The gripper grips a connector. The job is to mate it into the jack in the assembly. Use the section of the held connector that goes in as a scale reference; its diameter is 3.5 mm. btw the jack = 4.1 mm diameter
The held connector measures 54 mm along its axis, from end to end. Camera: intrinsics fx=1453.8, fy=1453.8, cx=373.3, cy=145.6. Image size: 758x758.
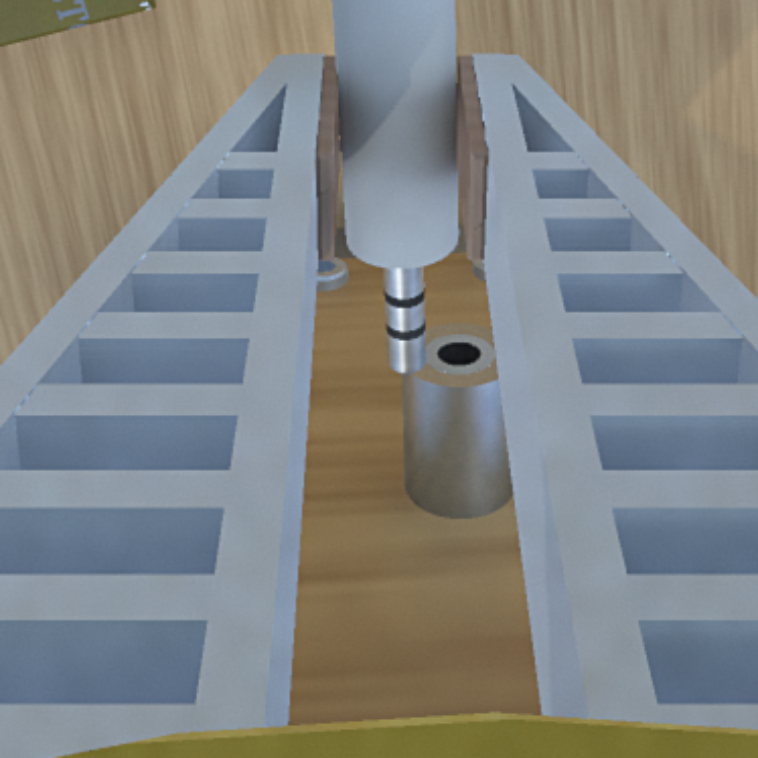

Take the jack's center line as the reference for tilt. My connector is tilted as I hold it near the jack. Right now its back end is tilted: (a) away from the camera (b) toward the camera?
b

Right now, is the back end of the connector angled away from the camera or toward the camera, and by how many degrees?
Toward the camera, 5 degrees

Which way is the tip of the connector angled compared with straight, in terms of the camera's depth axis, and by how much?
Away from the camera, 5°

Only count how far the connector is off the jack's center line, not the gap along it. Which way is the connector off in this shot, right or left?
It's off to the left.

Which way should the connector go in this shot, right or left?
It should go right.

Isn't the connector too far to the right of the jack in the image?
No

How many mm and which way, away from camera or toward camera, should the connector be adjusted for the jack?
4 mm away from the camera.
